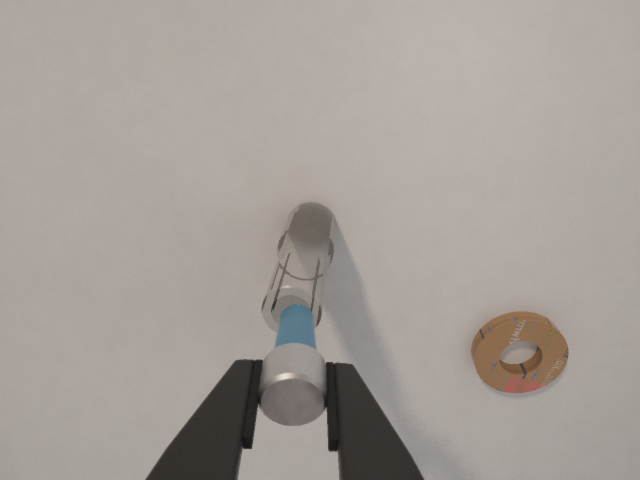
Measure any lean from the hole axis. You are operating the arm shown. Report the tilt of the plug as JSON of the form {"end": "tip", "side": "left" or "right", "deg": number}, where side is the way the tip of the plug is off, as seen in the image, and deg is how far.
{"end": "tip", "side": "left", "deg": 5}
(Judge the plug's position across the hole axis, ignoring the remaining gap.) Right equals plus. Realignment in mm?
-2 mm
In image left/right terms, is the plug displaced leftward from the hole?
No
